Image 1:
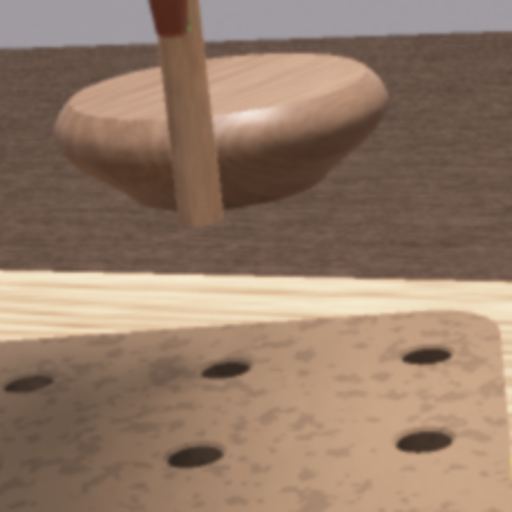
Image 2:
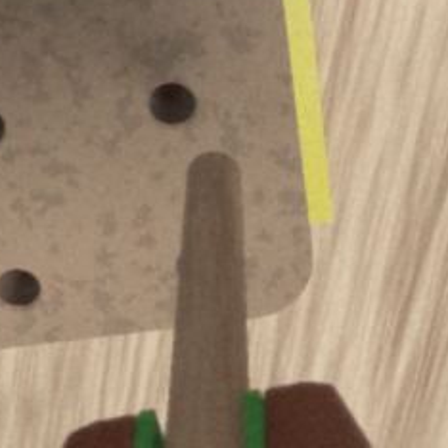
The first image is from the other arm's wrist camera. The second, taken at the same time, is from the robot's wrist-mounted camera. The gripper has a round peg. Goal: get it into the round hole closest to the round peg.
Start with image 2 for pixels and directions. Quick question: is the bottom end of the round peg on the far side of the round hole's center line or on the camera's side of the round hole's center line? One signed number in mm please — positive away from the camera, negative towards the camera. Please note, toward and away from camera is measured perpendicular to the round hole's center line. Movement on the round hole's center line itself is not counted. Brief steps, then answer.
Image 2: tip at (214, 175), round hole at (171, 105)
Image 1: tip at (201, 220), round hole at (225, 368)
Let g be the gap along the axis, d the offset away from image 2's camera, and s the offset to the right in image 2
s ≈ 6.4 mm
In image 2 it looks 7.9 mm out along the axis: 0.52 g + 0.85 d - 0.05 s = 7.9
In image 1 it looks 22.7 mm out along the axis: 0.94 g - 0.12 d + 0.33 s = 22.7
Solving: g = 21.5 mm, d = -3.5 mm
Answer: -3.5

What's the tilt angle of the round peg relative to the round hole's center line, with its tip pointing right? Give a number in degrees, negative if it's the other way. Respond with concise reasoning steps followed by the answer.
Tip at (214, 175)
30 mm back along its center line: (208, 412)
If it were straight, that would be at (216, 409)
The difference has a component of 7.7 px left
At about 12.11 px/mm, that's 7.7 / 12.11 = 0.6 mm
Its back end leans asin(0.6 / 30) = 1° that way, so its tip points right
Answer: 1
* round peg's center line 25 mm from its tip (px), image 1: (183, 62)
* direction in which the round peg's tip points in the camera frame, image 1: [0.10, 0.98, 0.18]
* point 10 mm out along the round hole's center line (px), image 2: (167, 143)
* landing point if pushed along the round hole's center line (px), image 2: (213, 87)
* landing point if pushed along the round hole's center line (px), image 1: (216, 352)
